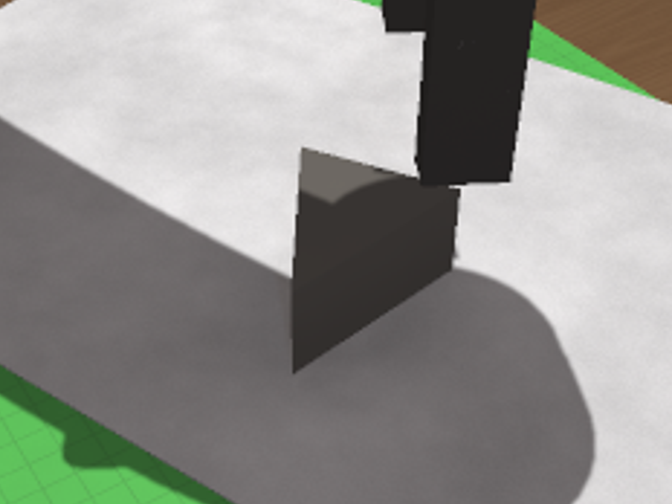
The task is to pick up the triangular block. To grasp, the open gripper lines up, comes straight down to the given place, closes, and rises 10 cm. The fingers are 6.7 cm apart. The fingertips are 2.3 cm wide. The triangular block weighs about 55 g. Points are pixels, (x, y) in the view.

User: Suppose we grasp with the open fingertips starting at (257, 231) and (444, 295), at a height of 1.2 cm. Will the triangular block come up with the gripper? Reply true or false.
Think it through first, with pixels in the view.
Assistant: Way in: clear.
The fingers overlap it by 2.2 cm from their tips.
Width at the pads: 4.4 cm
Once gripped, the pads press on it about 25° from head-on.
Weight: about 55 g
Center of mass: (350, 247), 0.1 cm horizontally from the middle of where it's gripped
The pads can hold that.
Answer: true
